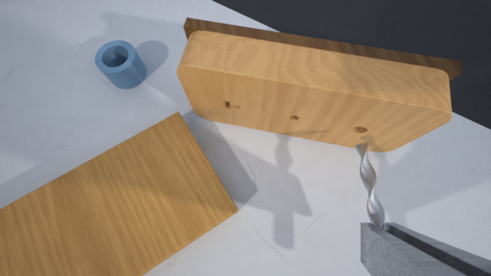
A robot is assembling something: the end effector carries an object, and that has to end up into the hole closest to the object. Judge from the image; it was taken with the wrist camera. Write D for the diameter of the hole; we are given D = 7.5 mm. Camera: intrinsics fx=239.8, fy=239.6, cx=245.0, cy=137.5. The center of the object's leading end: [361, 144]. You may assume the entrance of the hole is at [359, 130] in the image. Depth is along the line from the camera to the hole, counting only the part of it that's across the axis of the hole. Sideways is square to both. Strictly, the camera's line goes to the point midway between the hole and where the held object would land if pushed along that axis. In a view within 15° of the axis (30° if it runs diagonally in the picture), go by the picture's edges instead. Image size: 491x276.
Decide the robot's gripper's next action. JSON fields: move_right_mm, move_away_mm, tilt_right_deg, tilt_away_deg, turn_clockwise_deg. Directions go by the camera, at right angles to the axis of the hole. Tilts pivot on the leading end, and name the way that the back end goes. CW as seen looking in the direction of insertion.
{"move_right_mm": -1.4, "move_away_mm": 2.2, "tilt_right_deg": -12, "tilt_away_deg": -2, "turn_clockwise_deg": 0}
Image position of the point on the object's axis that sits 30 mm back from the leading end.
[374, 208]
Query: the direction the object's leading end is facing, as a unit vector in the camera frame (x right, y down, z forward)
[0.00, -0.92, 0.39]
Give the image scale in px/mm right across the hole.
2.2
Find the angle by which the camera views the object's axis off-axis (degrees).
71 degrees
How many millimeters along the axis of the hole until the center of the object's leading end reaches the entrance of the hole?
8.6 mm
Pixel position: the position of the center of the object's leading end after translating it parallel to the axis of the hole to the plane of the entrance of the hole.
[362, 128]
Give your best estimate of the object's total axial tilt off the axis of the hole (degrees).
12 degrees
